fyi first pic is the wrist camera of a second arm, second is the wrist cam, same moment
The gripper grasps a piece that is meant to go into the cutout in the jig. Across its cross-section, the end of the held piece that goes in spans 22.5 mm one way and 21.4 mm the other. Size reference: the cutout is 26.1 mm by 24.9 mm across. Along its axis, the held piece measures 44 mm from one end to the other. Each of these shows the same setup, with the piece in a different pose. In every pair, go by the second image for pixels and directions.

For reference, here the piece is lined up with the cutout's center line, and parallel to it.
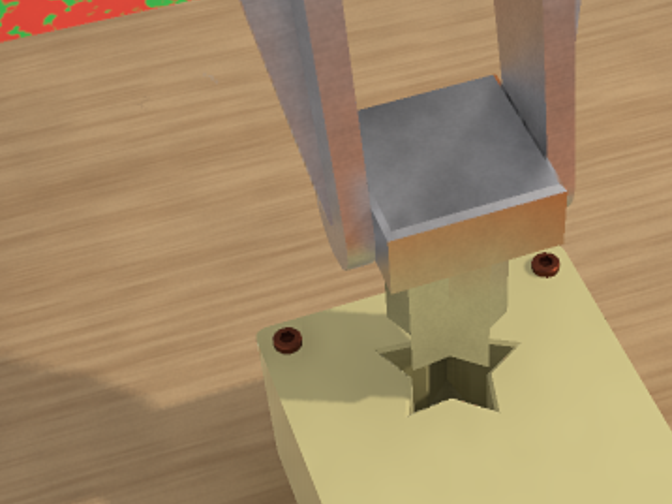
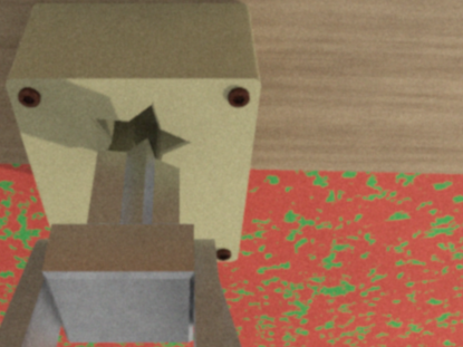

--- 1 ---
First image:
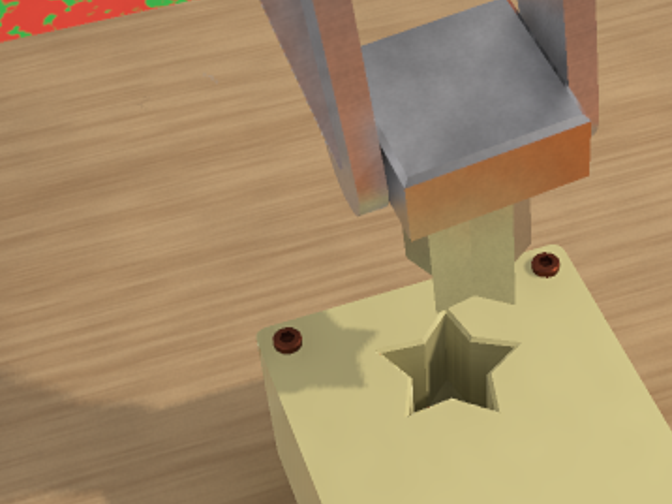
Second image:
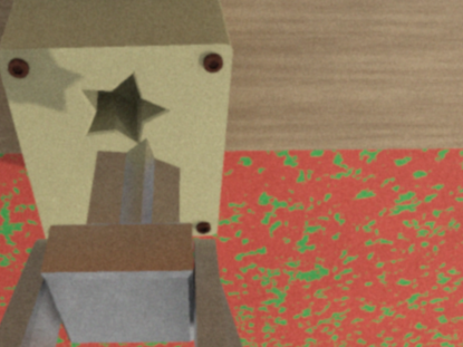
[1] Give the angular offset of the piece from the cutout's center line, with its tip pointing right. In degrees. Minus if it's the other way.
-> 3.7
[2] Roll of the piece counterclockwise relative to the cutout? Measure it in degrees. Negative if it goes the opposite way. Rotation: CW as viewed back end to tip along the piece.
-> 2.2
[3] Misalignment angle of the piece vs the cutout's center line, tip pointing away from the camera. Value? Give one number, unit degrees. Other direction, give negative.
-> -3.6
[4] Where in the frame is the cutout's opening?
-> (121, 112)

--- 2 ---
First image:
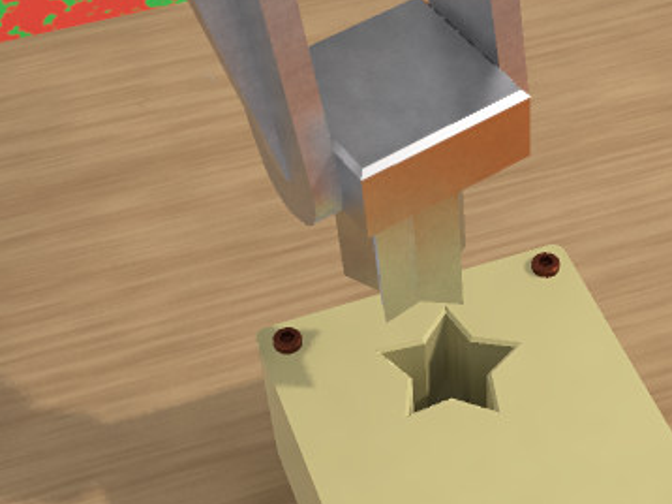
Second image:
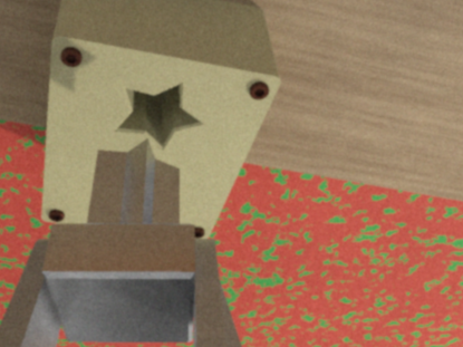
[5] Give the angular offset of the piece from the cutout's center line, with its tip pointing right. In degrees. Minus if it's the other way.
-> 1.7
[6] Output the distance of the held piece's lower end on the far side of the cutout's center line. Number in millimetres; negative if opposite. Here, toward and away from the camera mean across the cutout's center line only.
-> -3.1
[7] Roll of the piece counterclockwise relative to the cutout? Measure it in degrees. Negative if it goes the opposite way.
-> 13.1
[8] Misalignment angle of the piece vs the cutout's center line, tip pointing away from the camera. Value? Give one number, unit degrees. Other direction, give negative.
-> 0.5
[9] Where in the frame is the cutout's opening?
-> (157, 116)

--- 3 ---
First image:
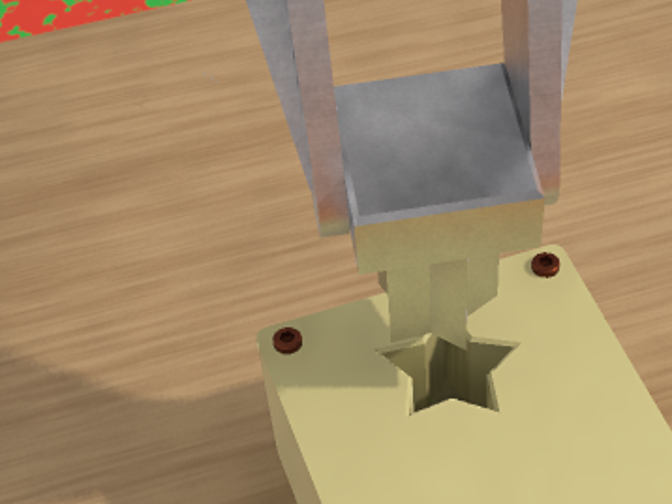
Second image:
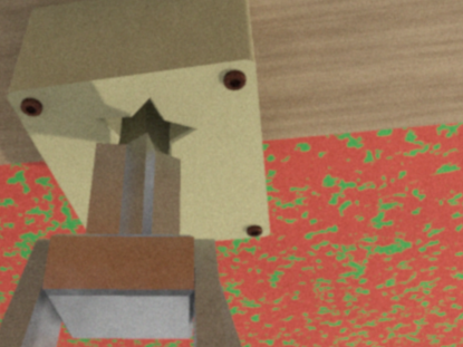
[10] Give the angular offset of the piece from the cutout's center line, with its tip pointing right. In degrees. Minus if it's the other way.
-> -0.3
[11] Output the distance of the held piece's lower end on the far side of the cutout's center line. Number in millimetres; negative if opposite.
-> -4.1
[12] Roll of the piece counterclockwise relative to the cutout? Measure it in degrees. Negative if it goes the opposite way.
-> -10.1
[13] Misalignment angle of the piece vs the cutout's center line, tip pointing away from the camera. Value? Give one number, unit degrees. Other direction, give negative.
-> -4.5
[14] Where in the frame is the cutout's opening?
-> (145, 135)
